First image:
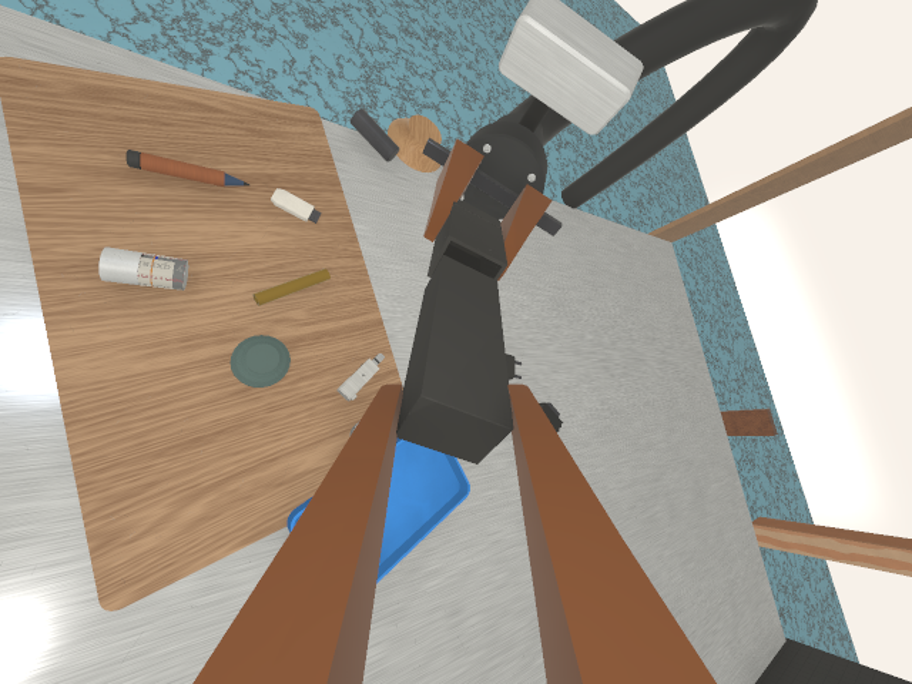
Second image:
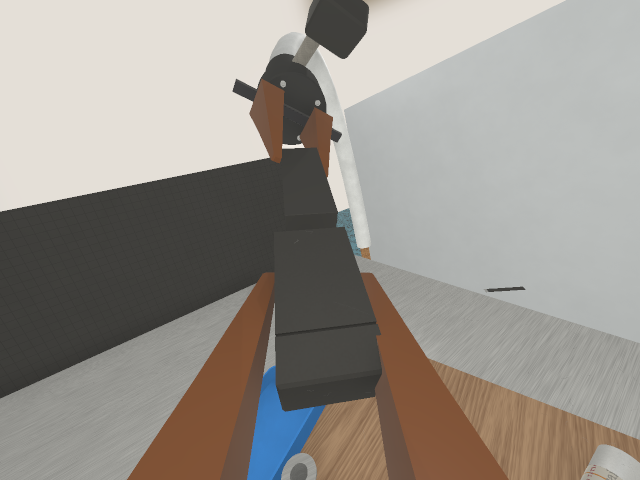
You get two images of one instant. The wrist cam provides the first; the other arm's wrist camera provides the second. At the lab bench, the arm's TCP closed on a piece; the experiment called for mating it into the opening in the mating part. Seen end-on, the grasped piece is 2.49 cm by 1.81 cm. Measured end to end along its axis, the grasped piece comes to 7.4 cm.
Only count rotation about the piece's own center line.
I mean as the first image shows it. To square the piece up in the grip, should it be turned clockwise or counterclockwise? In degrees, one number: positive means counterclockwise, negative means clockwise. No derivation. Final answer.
27
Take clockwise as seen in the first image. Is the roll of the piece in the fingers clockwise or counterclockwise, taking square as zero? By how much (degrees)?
27° clockwise
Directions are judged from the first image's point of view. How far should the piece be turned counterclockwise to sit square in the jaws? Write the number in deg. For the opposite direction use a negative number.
27
